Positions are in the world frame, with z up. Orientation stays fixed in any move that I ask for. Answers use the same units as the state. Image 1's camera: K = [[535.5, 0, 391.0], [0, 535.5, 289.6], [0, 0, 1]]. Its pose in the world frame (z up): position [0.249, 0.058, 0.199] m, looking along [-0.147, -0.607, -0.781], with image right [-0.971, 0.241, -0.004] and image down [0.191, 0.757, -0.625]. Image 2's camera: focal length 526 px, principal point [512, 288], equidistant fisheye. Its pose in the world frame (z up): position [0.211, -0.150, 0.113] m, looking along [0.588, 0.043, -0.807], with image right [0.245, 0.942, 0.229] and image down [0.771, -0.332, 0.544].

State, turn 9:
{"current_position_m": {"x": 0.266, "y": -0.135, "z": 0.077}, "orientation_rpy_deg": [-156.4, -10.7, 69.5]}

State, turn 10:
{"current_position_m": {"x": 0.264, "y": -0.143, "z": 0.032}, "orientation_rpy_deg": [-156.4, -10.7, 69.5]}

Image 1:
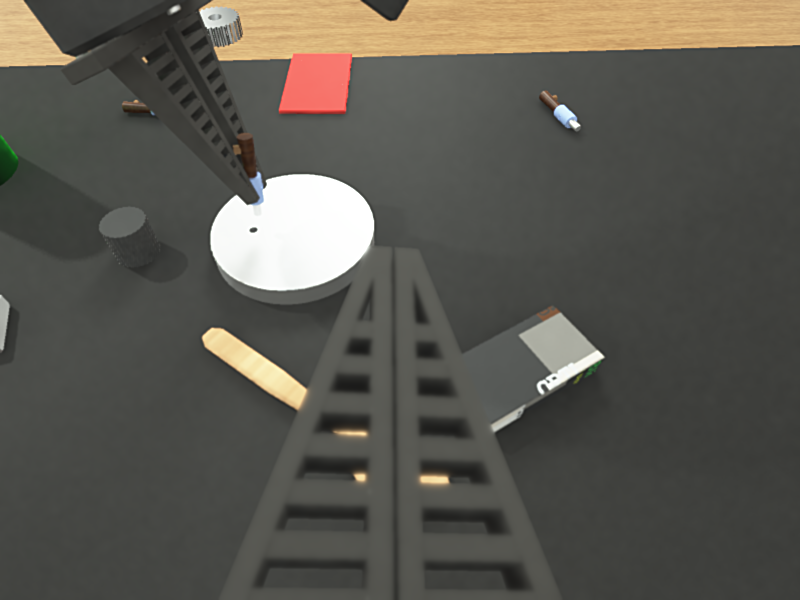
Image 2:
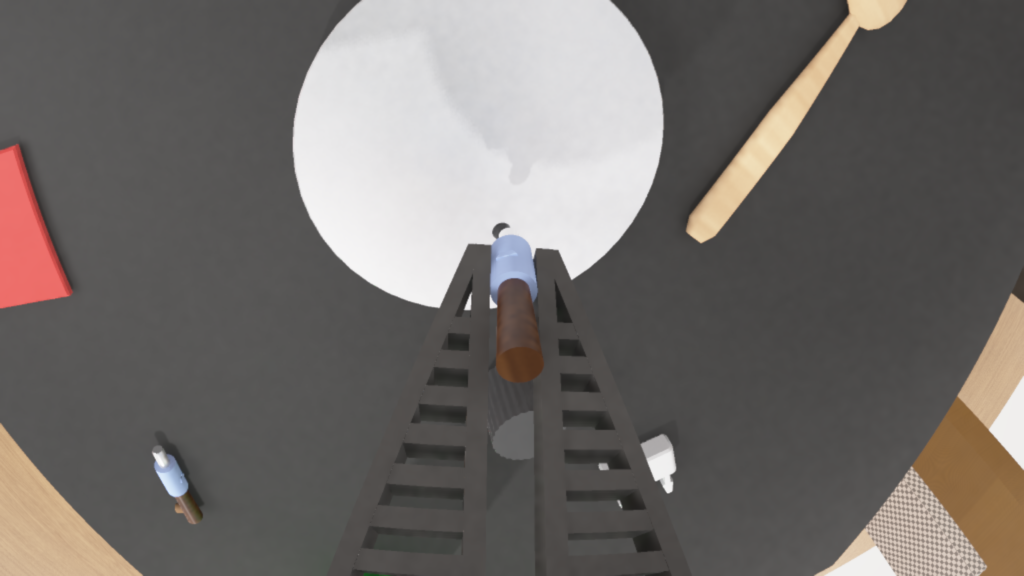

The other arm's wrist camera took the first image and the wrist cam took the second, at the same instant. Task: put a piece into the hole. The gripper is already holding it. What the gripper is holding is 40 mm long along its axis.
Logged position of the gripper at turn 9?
{"x": 0.266, "y": -0.135, "z": 0.077}

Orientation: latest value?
[-156.4, -10.7, 69.5]

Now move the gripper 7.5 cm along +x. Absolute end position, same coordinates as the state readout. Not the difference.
{"x": 0.339, "y": -0.143, "z": 0.032}
